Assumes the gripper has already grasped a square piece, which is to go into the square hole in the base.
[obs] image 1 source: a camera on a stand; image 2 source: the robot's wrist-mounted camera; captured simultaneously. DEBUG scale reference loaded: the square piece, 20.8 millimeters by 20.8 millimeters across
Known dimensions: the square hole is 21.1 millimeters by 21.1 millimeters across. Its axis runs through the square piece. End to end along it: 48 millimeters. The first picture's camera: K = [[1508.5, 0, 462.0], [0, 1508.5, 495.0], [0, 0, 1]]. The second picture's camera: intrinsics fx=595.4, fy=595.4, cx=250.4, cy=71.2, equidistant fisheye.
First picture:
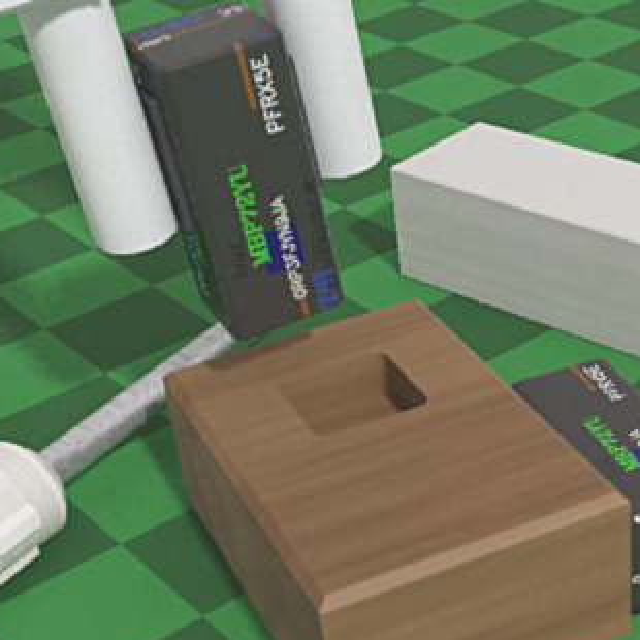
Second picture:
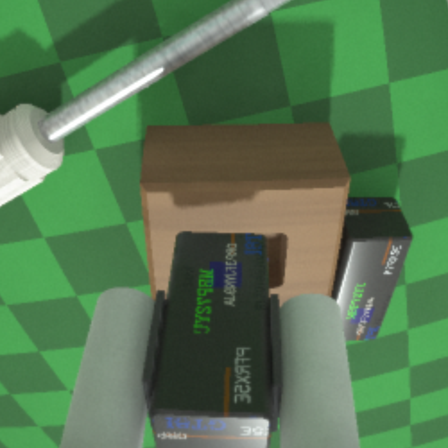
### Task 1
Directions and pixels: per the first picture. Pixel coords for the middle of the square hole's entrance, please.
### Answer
(351, 392)

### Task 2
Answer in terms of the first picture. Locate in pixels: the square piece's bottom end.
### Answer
(272, 300)

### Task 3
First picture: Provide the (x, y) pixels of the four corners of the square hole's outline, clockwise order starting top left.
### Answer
(273, 383), (382, 349), (431, 402), (317, 439)

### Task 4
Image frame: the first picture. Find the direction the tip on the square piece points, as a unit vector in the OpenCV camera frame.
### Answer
[0.16, 0.79, 0.60]

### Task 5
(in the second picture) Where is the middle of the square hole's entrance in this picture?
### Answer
(247, 263)

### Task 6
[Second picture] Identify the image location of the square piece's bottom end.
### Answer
(221, 263)

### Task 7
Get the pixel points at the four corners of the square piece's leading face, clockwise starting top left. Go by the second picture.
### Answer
(178, 231), (264, 233), (261, 292), (182, 290)

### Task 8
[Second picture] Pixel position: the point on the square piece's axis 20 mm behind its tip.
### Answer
(218, 328)

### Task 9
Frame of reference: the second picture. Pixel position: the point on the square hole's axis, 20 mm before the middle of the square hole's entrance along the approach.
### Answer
(253, 319)

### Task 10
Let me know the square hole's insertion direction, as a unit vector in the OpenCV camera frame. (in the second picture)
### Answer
[-0.09, -0.44, 0.89]

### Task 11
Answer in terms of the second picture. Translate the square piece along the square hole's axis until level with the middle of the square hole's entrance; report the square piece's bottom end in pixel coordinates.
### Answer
(219, 225)

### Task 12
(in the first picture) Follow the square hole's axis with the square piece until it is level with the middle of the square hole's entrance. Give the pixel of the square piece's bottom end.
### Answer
(283, 369)

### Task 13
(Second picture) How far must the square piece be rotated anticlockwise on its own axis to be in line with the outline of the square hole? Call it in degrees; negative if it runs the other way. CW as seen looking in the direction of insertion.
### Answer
0

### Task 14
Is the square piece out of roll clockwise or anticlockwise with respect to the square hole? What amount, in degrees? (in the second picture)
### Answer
0°

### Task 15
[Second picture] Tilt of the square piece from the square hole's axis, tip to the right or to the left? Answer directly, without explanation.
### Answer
right

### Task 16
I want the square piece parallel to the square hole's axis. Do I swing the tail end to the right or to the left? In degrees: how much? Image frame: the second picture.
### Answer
5° right

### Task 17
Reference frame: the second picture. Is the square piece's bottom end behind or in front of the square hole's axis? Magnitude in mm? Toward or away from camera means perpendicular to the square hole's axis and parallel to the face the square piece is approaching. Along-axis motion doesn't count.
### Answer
14.5 mm in front

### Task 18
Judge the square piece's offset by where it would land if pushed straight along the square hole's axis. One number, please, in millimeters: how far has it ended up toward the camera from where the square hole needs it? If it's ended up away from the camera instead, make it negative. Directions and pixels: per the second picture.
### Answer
+14.5 mm

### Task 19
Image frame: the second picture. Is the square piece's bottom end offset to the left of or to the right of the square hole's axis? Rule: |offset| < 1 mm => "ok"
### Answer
left

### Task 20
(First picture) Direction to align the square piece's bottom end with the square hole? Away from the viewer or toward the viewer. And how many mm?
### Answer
11.1 mm toward

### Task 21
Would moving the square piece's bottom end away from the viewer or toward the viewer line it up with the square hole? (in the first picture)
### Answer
toward
